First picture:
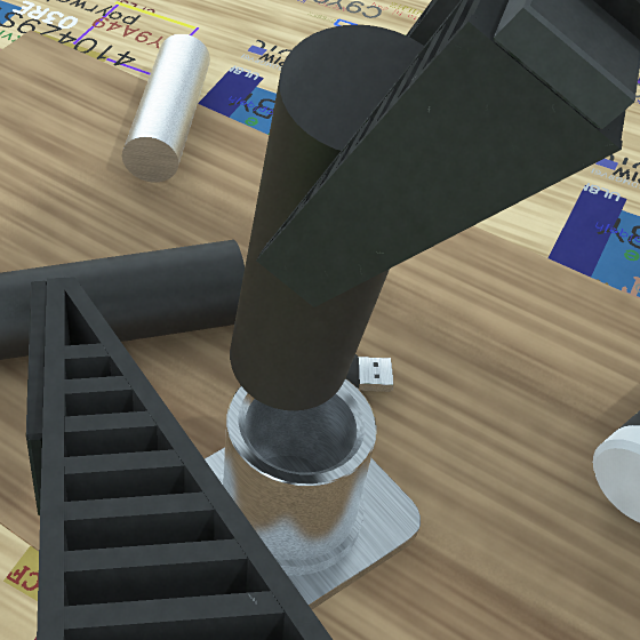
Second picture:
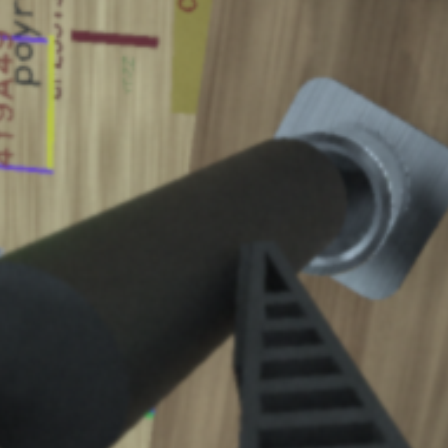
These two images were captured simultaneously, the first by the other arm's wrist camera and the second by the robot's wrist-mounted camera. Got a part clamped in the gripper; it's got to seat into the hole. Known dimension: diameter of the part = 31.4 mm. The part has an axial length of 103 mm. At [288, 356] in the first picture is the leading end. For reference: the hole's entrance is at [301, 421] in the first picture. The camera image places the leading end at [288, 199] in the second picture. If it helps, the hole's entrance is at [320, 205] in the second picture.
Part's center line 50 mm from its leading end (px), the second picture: [199, 257]
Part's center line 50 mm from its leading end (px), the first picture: [319, 251]
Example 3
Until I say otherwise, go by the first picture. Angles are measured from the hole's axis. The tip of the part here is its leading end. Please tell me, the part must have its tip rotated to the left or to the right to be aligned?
To the right.
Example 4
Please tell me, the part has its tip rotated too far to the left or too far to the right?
Too far to the left.
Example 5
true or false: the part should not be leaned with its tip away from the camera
true
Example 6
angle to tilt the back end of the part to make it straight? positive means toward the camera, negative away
-10.6°
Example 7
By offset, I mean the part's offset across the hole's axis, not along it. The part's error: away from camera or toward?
Toward the camera.
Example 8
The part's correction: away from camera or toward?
Away from the camera.
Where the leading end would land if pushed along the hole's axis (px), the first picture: [280, 423]
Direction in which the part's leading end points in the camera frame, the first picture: [-0.02, 0.50, 0.87]
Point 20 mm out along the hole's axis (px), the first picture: [307, 378]
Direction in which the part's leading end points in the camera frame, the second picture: [0.27, -0.31, 0.91]
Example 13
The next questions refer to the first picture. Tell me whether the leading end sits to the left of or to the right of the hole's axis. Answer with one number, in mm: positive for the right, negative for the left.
-5.7
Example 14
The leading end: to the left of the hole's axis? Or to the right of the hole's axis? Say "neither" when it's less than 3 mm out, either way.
Left
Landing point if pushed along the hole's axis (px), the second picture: [309, 187]
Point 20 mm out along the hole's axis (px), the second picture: [308, 213]
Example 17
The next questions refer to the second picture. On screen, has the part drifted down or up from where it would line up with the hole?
Up
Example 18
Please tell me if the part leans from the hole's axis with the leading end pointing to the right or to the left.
Right
